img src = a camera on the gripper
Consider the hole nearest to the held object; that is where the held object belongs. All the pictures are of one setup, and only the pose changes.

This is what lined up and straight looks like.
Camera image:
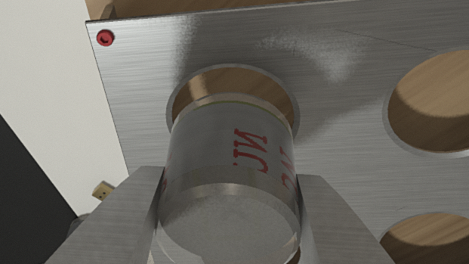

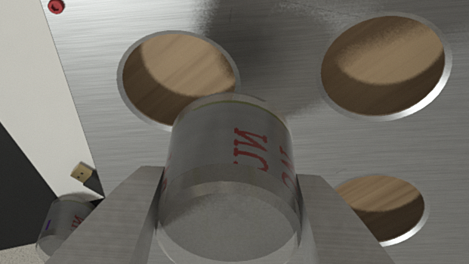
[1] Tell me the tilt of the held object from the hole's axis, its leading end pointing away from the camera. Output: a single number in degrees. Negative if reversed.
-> 1
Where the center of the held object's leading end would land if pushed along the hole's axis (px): (233, 91)
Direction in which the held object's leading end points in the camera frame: [0.07, -0.57, 0.81]

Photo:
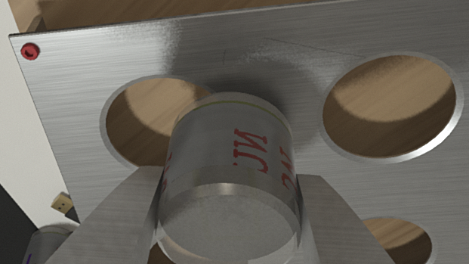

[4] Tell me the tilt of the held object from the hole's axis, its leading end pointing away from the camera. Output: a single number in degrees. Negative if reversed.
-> 0
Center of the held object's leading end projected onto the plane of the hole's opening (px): (231, 130)
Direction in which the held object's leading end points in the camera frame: [0.08, -0.59, 0.81]

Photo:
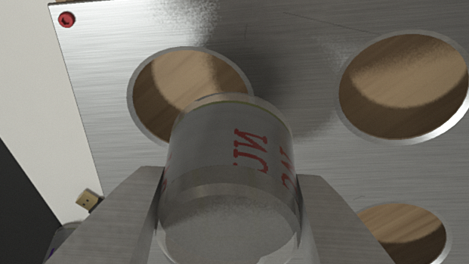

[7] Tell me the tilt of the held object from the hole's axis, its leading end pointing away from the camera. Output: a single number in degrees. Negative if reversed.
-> -3
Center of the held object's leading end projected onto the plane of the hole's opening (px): (233, 109)
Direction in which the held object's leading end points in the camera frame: [0.08, -0.59, 0.81]

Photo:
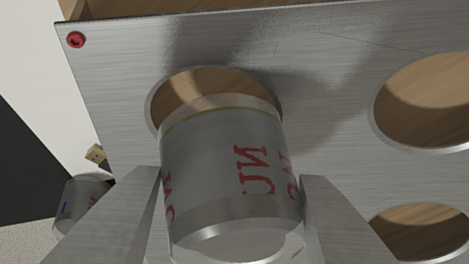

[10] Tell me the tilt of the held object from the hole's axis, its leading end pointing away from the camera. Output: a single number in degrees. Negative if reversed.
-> -10
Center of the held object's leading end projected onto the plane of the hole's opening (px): (218, 114)
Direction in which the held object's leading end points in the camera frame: [-0.13, -0.80, 0.59]

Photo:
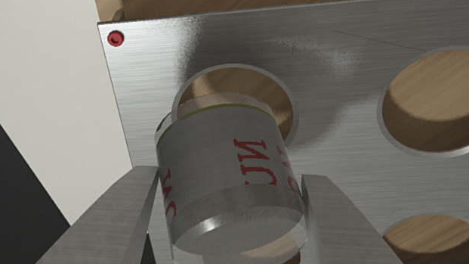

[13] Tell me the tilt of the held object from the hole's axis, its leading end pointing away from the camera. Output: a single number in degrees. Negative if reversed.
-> -16
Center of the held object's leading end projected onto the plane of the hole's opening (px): (216, 98)
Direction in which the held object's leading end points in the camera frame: [-0.17, -0.74, 0.66]

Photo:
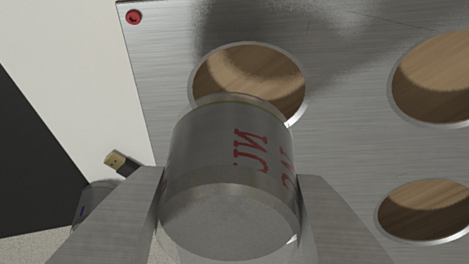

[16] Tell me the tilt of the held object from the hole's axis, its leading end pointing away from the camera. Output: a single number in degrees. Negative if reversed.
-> 3
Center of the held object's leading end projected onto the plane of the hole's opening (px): (233, 84)
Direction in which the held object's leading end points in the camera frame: [0.08, -0.59, 0.81]

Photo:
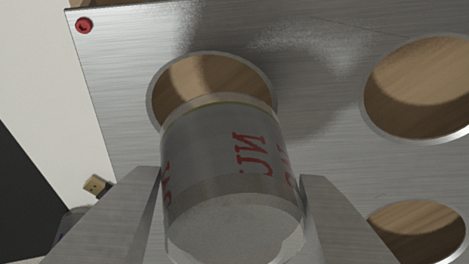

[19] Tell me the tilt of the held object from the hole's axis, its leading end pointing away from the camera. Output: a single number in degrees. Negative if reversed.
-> -4
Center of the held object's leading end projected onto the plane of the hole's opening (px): (220, 108)
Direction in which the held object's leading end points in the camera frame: [-0.09, -0.65, 0.75]
